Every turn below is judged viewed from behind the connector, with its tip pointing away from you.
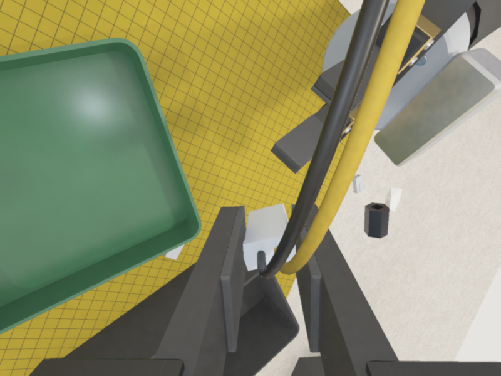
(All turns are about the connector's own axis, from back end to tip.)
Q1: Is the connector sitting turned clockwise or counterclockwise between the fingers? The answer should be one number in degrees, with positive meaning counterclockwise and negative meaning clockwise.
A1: 14

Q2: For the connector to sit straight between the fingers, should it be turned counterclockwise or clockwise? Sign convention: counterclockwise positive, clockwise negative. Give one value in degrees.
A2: -14
